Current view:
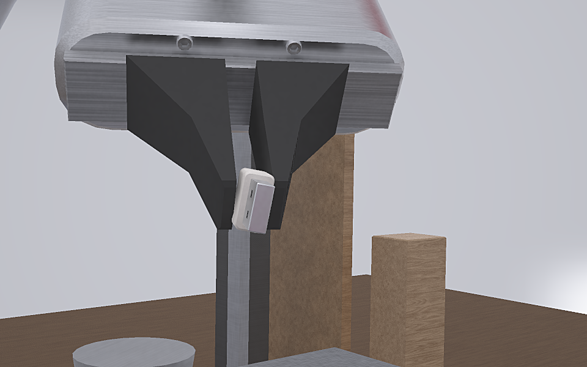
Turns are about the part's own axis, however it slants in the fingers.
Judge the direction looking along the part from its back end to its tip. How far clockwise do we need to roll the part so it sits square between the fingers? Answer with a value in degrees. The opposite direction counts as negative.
10
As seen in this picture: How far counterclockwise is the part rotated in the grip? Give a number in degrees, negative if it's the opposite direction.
-10
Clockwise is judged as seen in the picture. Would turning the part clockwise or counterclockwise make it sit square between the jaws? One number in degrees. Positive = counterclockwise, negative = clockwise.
10
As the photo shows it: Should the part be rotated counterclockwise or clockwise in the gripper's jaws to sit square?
Counterclockwise
